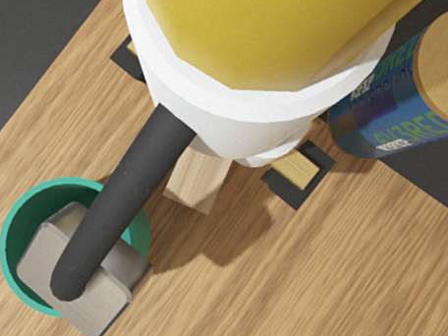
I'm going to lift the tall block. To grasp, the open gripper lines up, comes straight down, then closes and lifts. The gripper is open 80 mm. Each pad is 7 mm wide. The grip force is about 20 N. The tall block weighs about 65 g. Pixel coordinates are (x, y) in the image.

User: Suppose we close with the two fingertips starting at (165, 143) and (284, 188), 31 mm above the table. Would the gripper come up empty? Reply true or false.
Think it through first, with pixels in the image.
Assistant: Way in: clear.
The fingers overlap it by 33 mm from their tips.
Width at the pads: 27 mm
Once gripped, the pads press on it head-on.
Weight: about 65 g
Center of mass: (205, 161), 2 mm horizontally from the middle of where it's gripped
The pads can hold that.
Answer: false
